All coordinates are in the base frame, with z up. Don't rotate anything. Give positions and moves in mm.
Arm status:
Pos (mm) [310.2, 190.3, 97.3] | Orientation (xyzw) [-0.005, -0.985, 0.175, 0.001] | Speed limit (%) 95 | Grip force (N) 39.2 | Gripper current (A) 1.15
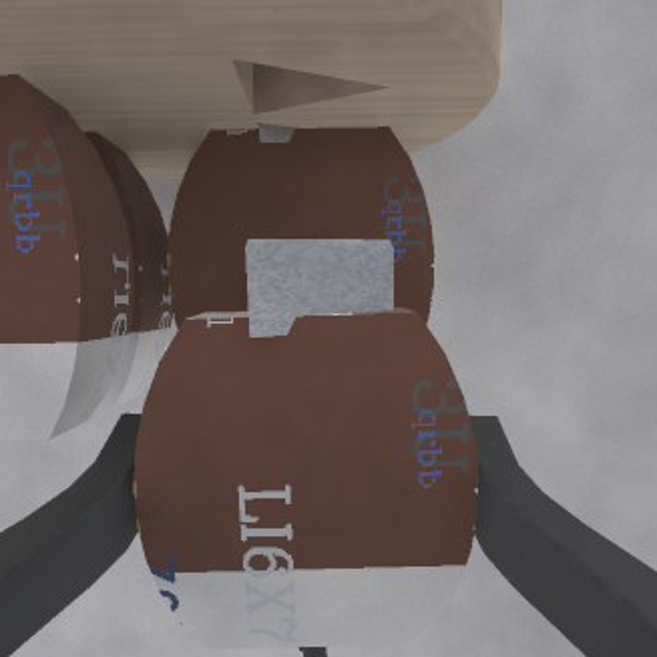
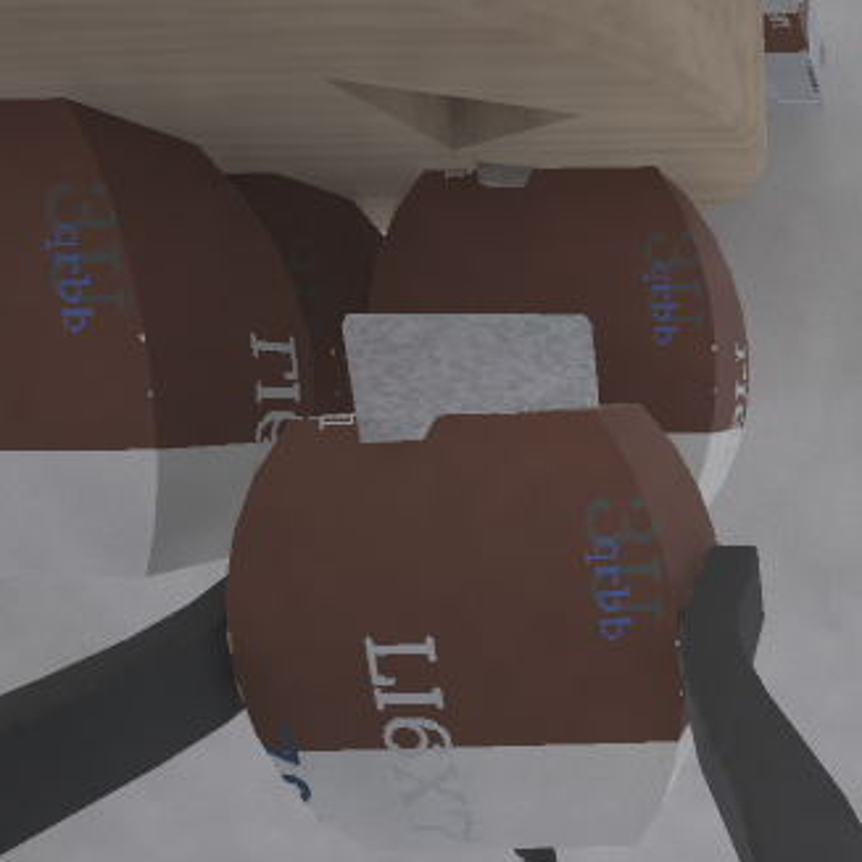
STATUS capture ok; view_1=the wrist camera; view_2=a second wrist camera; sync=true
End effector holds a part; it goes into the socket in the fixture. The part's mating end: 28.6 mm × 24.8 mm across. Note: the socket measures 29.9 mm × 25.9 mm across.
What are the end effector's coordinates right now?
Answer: [310.2, 190.3, 97.3]
